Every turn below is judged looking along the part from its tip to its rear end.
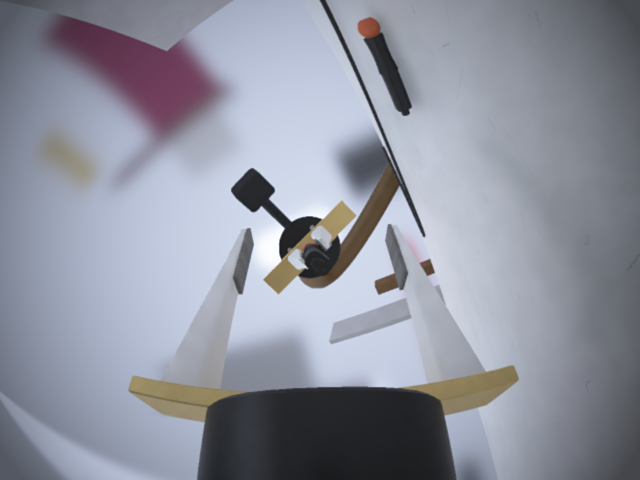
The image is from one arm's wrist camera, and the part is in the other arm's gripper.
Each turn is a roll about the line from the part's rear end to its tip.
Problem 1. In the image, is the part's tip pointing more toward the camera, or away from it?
toward
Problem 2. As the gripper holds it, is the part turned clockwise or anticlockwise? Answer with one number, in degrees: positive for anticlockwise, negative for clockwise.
10
